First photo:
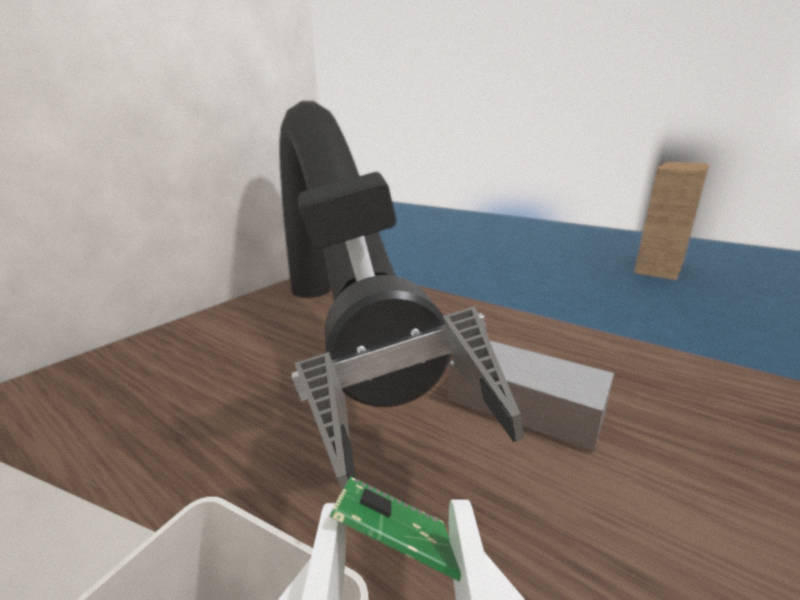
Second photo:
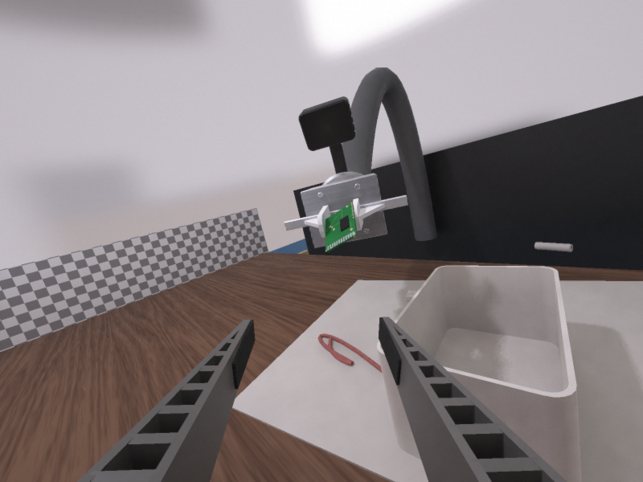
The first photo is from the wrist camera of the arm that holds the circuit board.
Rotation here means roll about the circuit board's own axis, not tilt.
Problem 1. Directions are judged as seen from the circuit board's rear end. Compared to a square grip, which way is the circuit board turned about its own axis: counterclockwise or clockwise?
Clockwise
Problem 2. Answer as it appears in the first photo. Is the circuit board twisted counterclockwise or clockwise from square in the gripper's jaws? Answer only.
Clockwise
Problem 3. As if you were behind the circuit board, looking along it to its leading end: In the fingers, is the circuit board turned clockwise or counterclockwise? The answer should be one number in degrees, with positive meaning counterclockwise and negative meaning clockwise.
-25.8
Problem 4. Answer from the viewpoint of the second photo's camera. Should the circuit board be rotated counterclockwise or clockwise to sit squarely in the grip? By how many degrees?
25.8° clockwise
